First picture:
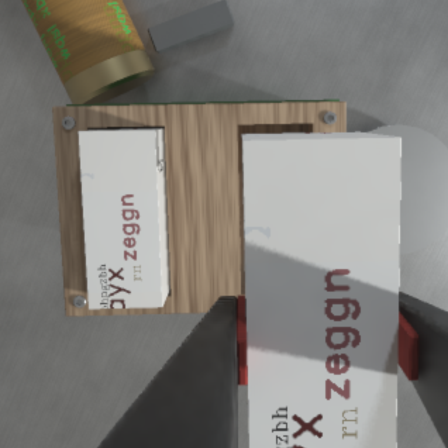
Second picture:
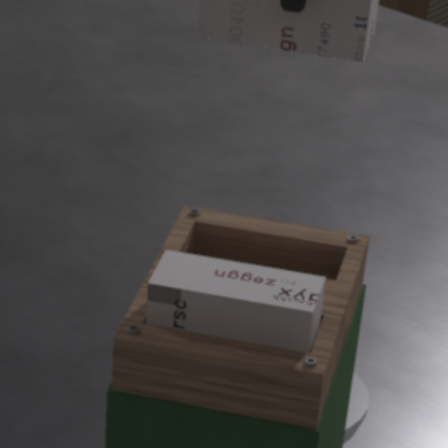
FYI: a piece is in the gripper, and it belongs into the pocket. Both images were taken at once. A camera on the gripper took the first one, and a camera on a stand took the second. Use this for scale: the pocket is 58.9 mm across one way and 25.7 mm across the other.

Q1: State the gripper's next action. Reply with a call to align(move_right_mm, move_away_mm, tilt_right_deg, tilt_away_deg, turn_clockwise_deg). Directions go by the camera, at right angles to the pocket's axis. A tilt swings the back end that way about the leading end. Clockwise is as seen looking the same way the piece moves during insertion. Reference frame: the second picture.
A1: align(-0.2, -0.2, 0, 0, 0)
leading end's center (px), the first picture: [301, 270]
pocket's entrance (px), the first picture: [276, 210]
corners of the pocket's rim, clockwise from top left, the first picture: [237, 124], [313, 123], [314, 292], [240, 294]
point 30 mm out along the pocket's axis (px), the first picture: [282, 225]
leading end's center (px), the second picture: [285, 36]
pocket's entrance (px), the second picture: [263, 250]
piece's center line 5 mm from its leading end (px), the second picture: [287, 22]
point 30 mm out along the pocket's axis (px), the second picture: [270, 177]
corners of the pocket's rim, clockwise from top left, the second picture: [194, 221], [348, 246], [336, 280], [178, 253]
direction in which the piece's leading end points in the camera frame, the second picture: [-0.02, 0.80, 0.59]
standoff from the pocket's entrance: 83.6 mm
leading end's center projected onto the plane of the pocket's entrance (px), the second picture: [264, 249]
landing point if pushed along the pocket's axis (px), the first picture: [277, 210]
